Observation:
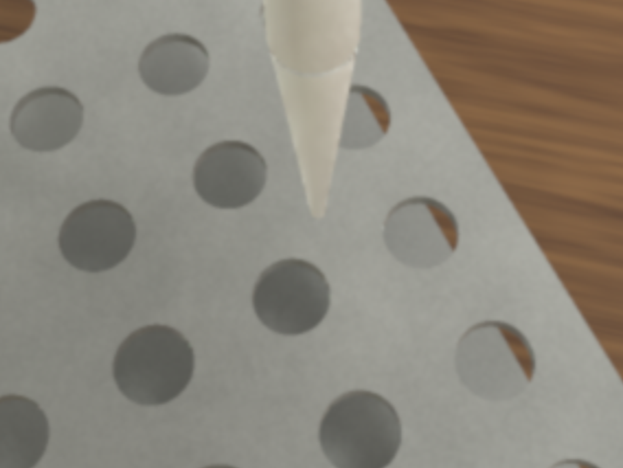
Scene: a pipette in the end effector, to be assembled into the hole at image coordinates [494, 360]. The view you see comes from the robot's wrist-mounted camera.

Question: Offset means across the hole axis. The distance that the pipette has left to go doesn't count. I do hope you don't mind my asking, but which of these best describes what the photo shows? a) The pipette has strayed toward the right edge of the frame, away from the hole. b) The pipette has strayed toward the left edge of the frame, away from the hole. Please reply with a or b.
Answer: b
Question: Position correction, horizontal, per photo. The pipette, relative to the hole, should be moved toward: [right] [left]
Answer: Right
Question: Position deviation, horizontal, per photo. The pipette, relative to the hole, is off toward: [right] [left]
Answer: Left
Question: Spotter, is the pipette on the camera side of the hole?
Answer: No
